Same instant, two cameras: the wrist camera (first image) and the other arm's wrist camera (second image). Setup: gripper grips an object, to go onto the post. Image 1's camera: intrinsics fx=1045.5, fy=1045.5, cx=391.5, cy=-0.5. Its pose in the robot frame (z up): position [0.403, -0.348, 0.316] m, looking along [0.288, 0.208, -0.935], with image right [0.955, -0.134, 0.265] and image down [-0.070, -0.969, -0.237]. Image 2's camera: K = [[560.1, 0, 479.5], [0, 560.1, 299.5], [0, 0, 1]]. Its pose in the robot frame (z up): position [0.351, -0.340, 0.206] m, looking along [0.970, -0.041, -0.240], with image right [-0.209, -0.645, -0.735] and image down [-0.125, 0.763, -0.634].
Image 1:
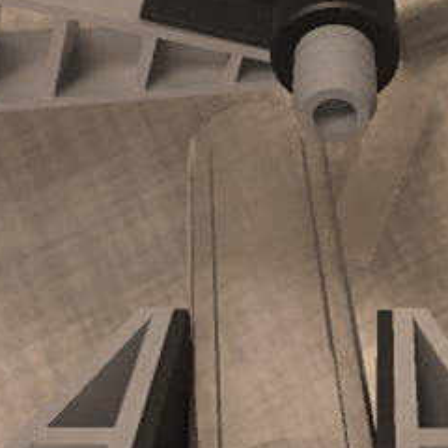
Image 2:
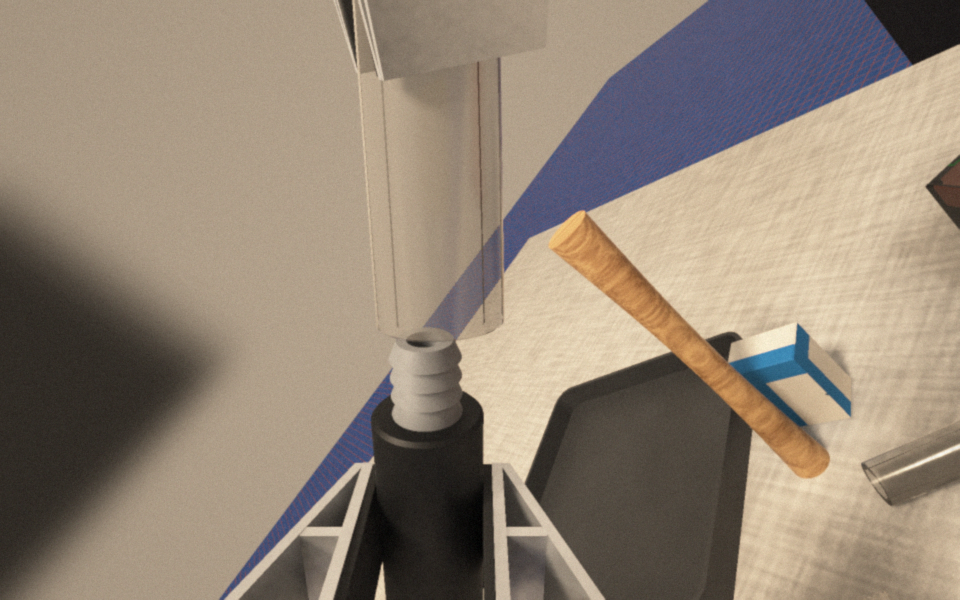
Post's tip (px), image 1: (334, 116)
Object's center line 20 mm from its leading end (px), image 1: (268, 280)
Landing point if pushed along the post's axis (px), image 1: (261, 120)
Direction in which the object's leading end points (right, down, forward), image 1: [-0.16, -0.53, 0.83]
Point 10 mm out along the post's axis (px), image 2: (422, 275)
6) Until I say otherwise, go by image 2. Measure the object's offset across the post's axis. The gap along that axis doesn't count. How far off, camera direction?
9 mm too close to the camera.
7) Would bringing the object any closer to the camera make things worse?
Yes
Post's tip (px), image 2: (424, 339)
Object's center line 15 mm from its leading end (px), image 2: (435, 205)
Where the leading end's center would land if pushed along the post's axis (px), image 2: (442, 367)
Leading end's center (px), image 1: (257, 154)
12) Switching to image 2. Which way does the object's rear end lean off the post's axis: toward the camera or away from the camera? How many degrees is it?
7° away
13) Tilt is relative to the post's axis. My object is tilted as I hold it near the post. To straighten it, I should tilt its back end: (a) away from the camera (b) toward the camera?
b
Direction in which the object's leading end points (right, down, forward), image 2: [0.02, 0.97, 0.25]
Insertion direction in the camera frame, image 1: [-0.04, -0.53, 0.85]
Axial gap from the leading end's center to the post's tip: 7 mm
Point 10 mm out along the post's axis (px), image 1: (334, 169)
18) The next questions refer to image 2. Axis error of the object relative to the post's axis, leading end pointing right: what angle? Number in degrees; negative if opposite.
1
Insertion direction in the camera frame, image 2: [0.00, 0.93, 0.37]
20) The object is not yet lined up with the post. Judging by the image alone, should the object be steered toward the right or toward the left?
Toward the left
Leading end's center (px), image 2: (441, 322)
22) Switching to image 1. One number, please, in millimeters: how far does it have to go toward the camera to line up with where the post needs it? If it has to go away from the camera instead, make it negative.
+1 mm
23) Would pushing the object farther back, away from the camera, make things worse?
Yes
